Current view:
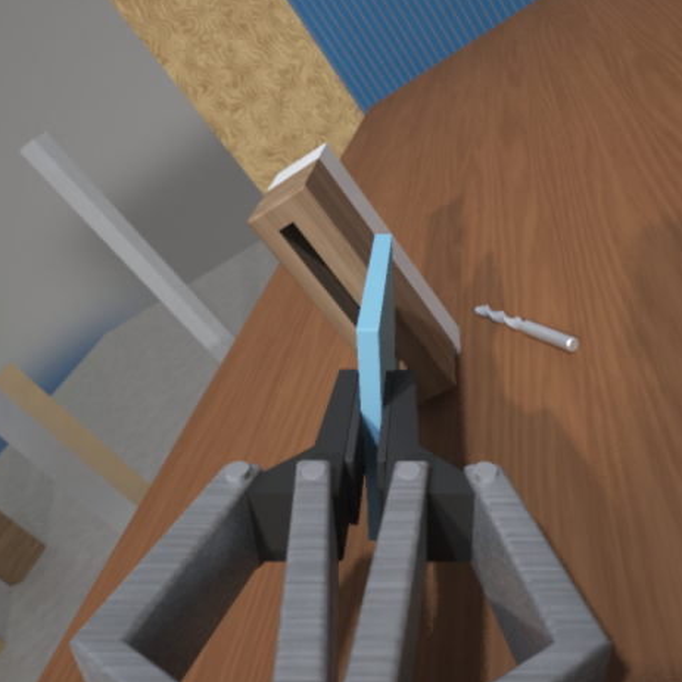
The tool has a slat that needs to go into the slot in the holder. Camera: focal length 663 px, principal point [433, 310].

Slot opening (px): [349, 306]
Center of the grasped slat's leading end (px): [386, 329]
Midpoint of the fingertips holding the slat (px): [378, 400]
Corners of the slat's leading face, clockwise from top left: [375, 233], [391, 233], [396, 412], [382, 412]
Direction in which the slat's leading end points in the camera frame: [0.00, -0.48, 0.88]
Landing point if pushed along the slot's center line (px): [388, 318]
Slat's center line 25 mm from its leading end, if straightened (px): [381, 376]

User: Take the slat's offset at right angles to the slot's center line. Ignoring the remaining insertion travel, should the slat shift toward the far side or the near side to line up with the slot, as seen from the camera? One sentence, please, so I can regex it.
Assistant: It should shift toward the near side.

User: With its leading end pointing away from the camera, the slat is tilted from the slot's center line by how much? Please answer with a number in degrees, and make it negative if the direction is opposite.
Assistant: 1

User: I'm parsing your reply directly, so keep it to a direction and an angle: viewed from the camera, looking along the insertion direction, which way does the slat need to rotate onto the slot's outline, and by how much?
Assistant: counterclockwise 33°

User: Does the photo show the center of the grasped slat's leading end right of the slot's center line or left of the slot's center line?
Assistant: Right

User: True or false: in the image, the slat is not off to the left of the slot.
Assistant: True
